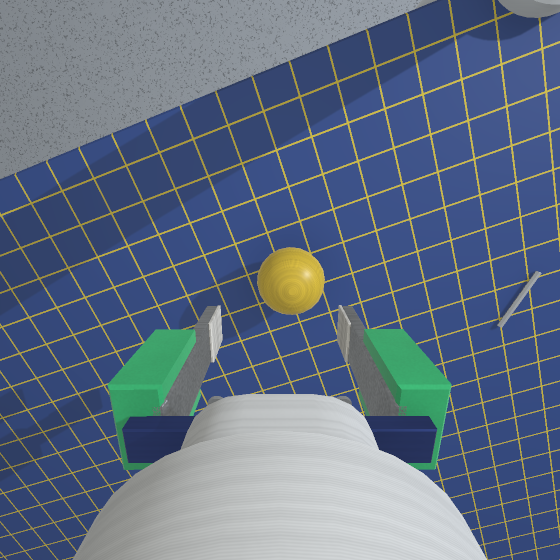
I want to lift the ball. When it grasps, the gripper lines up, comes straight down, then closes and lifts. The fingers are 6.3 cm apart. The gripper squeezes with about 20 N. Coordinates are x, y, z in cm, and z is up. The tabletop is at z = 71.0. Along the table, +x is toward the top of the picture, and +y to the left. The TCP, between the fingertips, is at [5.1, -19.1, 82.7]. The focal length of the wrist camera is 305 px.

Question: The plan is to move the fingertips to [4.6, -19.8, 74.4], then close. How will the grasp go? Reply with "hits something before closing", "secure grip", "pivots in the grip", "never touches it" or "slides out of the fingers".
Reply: secure grip

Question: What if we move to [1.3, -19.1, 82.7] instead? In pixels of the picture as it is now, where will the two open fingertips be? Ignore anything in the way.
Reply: [225, 383] and [333, 383]

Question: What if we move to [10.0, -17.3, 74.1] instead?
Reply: [214, 216] and [296, 216]
